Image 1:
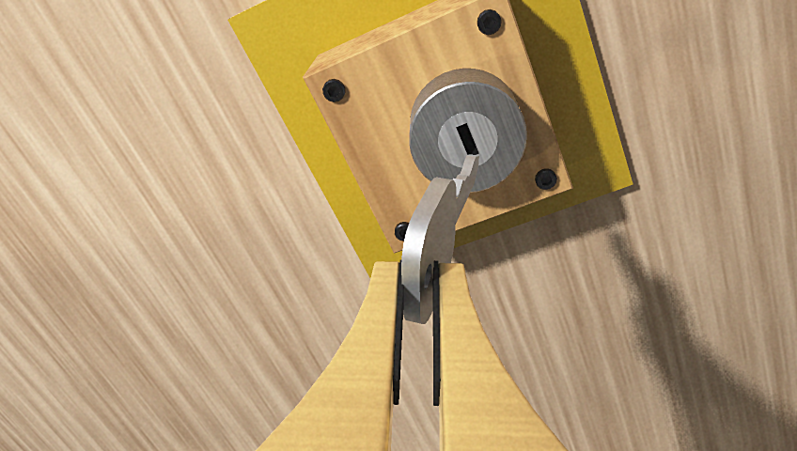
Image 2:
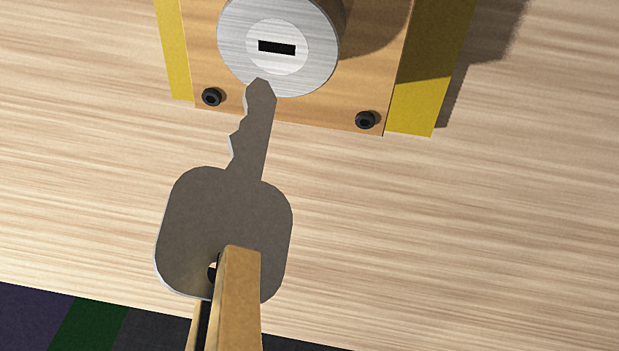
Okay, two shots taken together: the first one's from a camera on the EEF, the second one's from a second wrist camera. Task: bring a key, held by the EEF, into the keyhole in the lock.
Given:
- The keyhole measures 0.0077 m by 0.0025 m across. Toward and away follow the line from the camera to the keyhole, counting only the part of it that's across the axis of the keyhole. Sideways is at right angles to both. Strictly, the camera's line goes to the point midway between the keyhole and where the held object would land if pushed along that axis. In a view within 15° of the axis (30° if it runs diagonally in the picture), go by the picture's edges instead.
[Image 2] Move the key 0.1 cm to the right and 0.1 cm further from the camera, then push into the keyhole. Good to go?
No. Tilt the key's rear end 7° to the left and 18° nearer to the camera, pivoting on its tip. Turn it 24° anticlockwise, as seen from its rear end. Then make that move, and guide it straight in.
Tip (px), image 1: [474, 159]
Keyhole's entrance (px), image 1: [467, 140]
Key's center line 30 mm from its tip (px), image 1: [430, 251]
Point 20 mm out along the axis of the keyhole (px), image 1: [474, 177]
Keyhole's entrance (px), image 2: [276, 47]
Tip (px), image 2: [260, 81]
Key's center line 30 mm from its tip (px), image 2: [226, 238]
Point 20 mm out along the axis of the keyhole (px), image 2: [253, 109]
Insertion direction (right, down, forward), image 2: [0.16, -0.72, 0.67]
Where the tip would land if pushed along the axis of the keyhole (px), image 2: [274, 44]
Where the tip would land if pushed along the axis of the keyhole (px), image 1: [470, 137]

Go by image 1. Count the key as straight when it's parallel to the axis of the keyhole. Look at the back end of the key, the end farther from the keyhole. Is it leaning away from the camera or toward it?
Away
